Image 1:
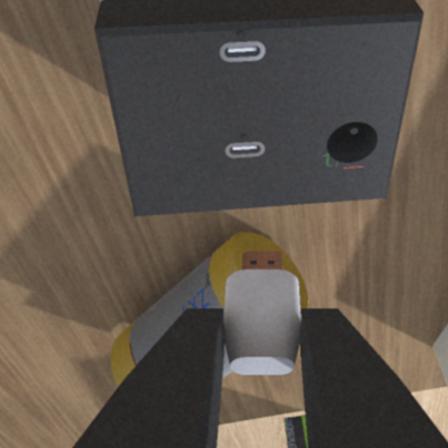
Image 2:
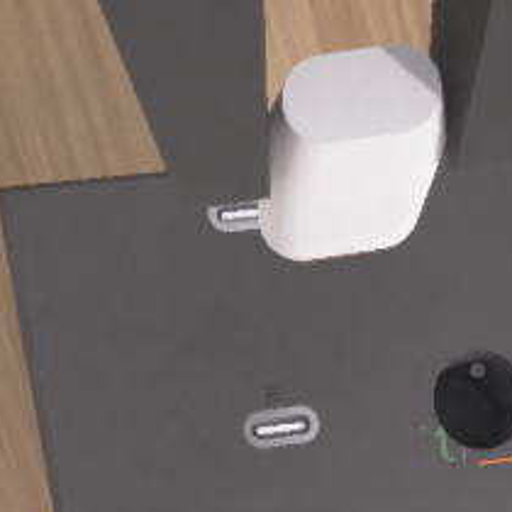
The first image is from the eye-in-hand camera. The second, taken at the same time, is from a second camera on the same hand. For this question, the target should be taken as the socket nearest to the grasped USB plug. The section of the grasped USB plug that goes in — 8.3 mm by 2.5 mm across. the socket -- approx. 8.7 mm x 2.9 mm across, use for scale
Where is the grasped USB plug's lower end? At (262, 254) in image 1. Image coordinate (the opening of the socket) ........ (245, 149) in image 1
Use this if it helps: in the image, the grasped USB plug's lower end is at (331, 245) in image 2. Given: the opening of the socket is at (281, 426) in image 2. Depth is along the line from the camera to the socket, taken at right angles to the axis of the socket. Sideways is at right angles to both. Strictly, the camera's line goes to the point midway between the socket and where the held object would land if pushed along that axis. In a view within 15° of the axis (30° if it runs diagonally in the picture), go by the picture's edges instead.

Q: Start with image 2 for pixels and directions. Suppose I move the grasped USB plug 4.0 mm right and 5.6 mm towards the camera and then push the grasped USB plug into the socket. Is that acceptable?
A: Not yet. Tilt the grasped USB plug's rear end 5° right and 4° away from the camera, pivoting on its tip. Then make that move, and push it straight in.
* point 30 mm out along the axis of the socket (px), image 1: (255, 228)
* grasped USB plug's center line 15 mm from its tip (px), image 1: (262, 314)
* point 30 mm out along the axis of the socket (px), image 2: (317, 362)
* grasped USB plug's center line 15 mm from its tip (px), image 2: (346, 169)
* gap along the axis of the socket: 44.2 mm
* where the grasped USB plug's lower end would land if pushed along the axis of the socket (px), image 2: (274, 377)
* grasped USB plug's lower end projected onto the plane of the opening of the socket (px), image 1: (244, 129)
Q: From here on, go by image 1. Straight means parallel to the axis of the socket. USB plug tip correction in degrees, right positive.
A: -6
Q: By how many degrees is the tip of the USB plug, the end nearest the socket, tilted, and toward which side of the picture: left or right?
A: 6° to the right
